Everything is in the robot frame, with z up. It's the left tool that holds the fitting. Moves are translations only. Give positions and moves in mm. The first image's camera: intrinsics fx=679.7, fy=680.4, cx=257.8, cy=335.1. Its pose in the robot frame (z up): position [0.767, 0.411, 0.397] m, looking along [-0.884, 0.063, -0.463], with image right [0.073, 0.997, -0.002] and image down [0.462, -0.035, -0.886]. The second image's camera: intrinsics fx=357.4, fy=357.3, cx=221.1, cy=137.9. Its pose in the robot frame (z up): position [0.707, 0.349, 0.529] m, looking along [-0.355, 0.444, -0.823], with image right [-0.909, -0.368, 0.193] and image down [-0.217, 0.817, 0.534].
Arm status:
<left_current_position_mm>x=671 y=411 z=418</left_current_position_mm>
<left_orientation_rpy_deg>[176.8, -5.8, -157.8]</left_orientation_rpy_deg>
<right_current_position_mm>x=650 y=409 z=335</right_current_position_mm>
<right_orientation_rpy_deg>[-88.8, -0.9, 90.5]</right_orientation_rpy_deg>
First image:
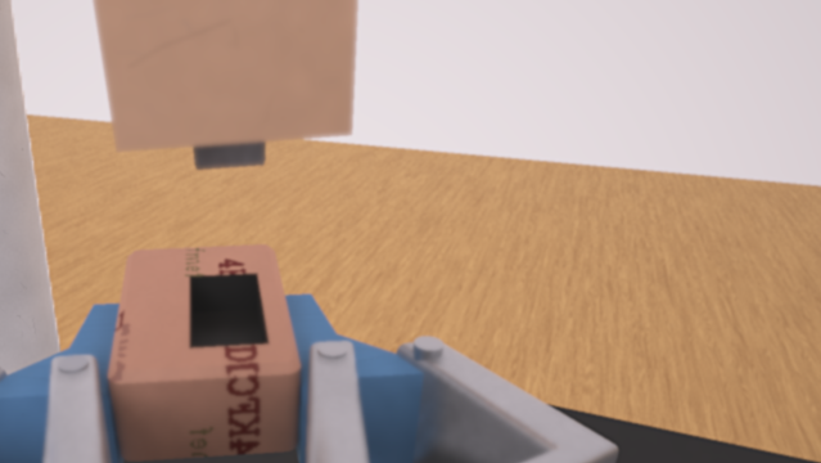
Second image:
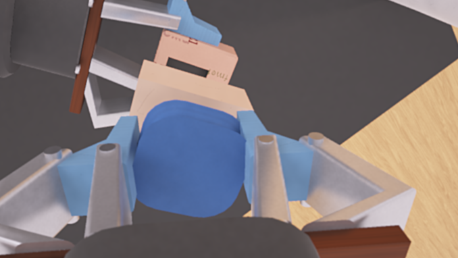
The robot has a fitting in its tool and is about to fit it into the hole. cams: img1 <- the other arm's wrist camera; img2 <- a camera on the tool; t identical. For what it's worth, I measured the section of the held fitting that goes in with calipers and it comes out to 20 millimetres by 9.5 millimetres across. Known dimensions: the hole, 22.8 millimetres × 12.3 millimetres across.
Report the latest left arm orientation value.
[176.8, -5.8, -157.8]
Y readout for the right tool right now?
409
